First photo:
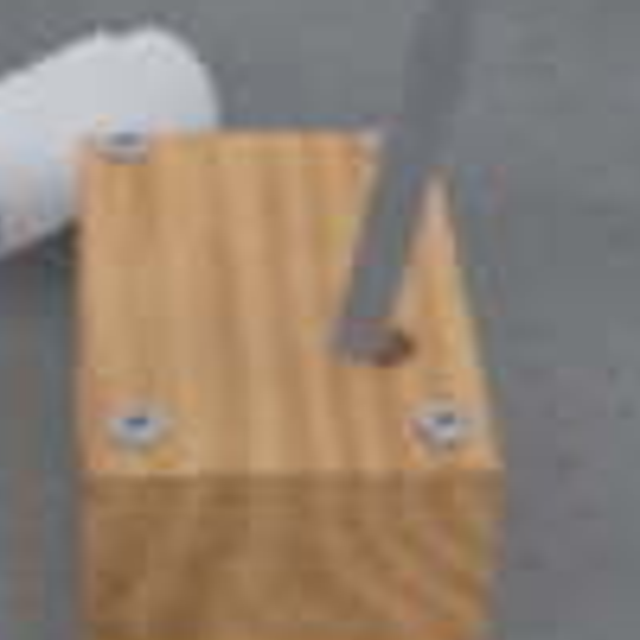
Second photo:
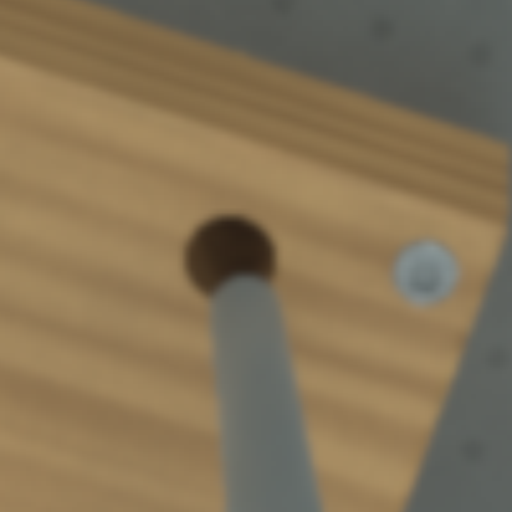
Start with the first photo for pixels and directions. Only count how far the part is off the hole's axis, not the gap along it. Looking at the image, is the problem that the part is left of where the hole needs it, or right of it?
It's left of it.
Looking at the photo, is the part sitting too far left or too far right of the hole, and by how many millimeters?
Too far left, 2.9 mm
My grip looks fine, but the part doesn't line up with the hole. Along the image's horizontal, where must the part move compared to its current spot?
To the right of it.
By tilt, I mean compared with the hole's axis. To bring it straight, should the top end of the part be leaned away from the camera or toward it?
Lean it 3 degrees away from the camera.
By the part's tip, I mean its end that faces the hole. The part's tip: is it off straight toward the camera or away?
Away, by 3°.
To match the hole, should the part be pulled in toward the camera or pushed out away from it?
Pushed out
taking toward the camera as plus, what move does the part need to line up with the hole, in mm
-3.0 mm
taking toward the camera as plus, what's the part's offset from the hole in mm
+3.0 mm
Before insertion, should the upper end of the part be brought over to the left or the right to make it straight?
left
